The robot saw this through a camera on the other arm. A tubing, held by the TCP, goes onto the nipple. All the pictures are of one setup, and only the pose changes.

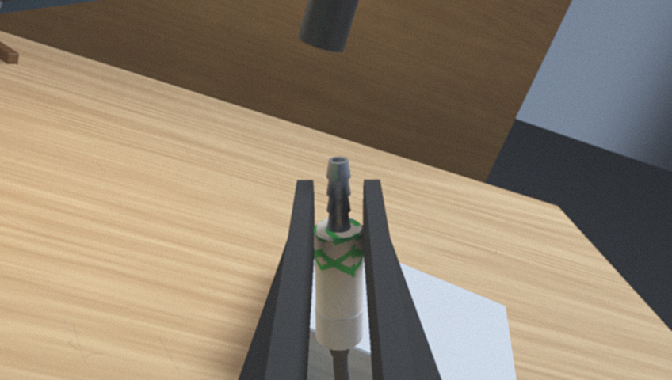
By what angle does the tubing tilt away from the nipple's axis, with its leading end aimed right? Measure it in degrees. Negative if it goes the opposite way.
-17
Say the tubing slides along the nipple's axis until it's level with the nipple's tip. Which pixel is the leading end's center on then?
[322, 166]

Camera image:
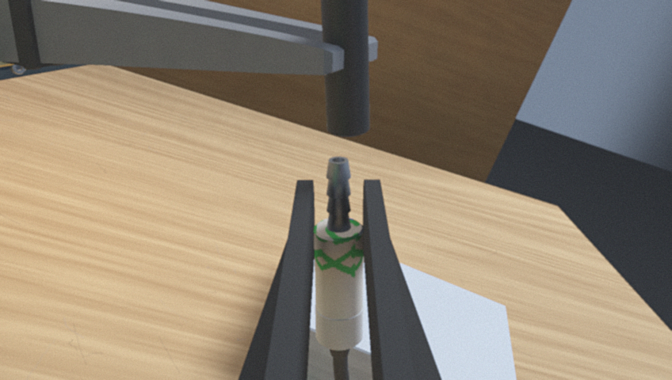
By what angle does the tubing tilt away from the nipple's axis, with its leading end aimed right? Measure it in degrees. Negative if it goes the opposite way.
2
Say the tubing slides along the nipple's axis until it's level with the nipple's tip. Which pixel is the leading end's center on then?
[348, 154]

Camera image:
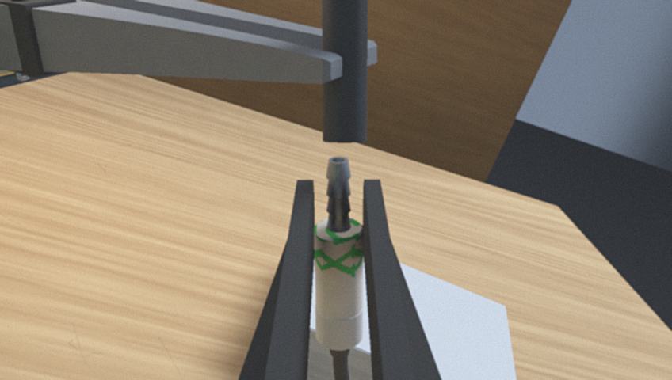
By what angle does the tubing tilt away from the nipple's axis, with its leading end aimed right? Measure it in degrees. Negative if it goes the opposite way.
0
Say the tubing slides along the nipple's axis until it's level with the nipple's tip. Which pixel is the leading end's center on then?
[344, 163]

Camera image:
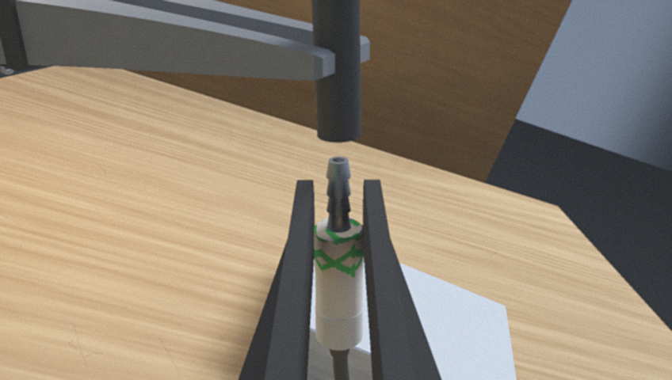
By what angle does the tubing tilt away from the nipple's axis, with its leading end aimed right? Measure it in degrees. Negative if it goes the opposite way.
1
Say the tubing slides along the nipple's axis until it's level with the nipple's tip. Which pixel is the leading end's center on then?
[339, 163]

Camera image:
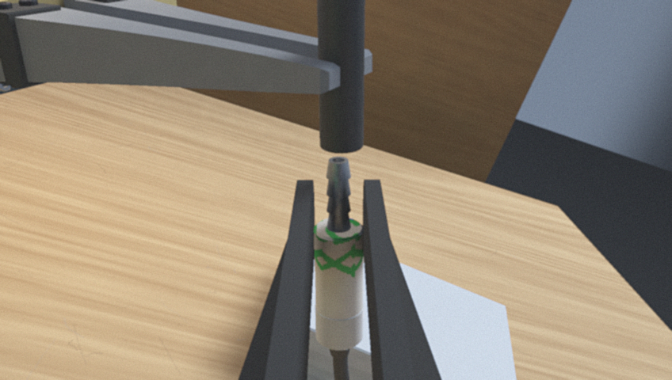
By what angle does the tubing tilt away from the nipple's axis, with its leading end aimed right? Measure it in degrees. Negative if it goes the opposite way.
0
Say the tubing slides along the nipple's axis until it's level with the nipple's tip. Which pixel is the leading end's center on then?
[341, 161]
